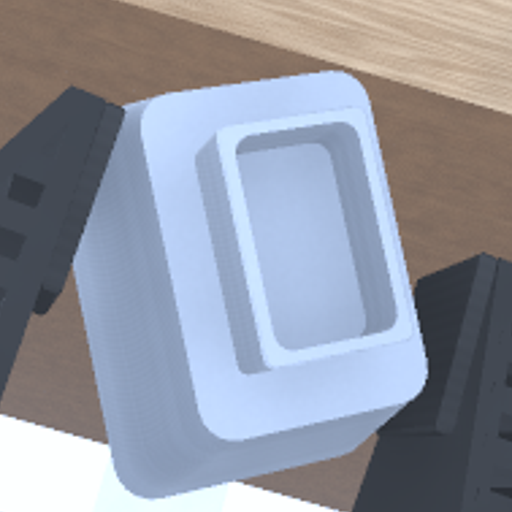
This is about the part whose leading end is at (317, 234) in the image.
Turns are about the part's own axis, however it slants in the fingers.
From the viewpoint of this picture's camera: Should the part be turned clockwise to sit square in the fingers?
Yes
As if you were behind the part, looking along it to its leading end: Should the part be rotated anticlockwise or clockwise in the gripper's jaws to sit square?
Anticlockwise
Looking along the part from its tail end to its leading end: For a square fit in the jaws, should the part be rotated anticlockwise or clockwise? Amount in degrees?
30.7 degrees anticlockwise
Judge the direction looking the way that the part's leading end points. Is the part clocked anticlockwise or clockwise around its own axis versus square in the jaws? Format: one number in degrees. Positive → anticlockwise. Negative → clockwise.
-30.7
